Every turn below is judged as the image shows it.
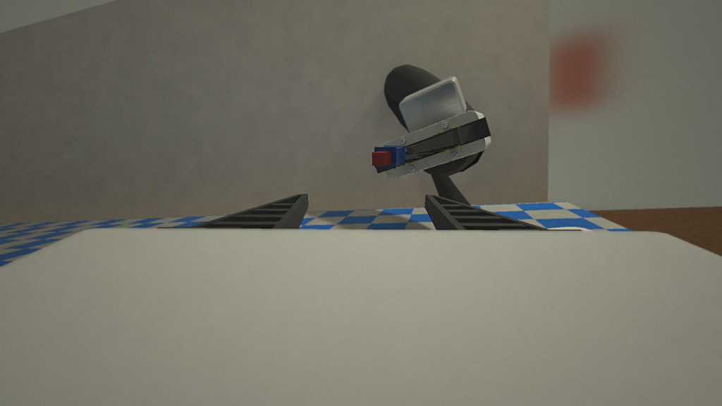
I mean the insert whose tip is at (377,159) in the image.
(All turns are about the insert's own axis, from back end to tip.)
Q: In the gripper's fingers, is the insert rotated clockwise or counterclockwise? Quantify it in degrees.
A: Clockwise, 20°
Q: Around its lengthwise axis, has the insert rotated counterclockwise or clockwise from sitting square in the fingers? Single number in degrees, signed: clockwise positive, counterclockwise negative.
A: 20
